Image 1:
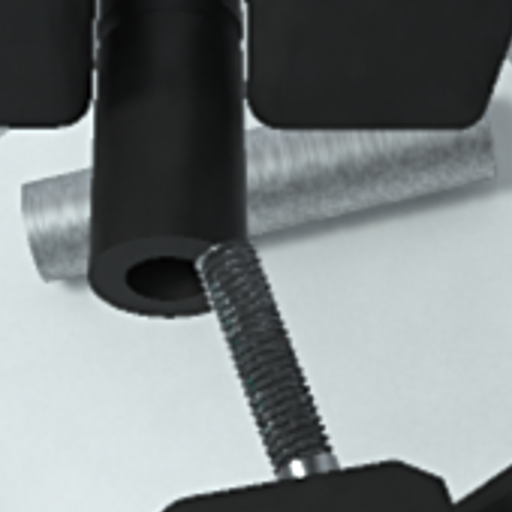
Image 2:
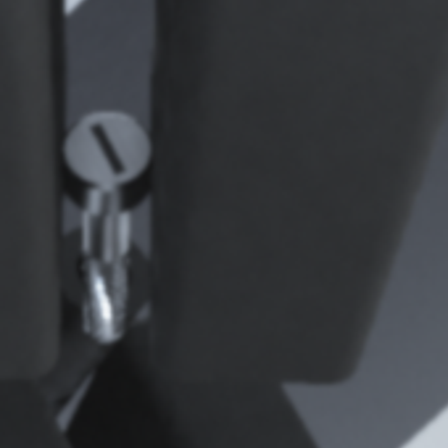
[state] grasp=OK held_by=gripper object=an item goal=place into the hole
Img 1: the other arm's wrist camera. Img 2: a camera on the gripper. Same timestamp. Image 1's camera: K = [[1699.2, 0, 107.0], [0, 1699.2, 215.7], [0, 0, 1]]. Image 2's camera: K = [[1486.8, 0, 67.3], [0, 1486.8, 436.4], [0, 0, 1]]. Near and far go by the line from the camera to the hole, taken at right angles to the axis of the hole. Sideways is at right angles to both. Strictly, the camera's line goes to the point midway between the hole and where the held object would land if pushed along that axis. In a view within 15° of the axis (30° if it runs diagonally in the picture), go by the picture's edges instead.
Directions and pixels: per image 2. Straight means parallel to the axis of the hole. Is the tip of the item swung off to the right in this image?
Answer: Yes.
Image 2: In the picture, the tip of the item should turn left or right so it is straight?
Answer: left
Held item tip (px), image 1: [225, 253]
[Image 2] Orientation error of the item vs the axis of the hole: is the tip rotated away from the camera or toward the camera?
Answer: Away
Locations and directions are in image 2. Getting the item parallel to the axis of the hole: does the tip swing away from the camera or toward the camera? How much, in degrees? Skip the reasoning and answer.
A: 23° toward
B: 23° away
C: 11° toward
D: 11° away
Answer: C
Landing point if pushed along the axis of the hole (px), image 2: [97, 334]
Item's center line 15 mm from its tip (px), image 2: [106, 208]
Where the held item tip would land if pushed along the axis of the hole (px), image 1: [224, 227]
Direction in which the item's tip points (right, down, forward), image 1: [-0.30, -0.86, 0.41]
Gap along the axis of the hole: 1 mm
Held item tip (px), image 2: [104, 325]
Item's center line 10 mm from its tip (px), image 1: [298, 448]
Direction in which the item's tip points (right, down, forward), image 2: [0.01, 0.43, 0.90]
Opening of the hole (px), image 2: [103, 271]
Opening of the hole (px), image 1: [168, 279]
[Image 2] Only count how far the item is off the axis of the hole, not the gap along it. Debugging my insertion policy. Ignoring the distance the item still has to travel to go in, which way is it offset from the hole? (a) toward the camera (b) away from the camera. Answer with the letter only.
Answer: a
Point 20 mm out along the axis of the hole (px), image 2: [214, 113]
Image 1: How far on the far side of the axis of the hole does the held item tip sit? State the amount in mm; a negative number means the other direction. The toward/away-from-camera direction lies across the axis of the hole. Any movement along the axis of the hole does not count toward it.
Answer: -5
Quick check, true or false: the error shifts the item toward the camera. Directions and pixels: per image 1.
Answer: True
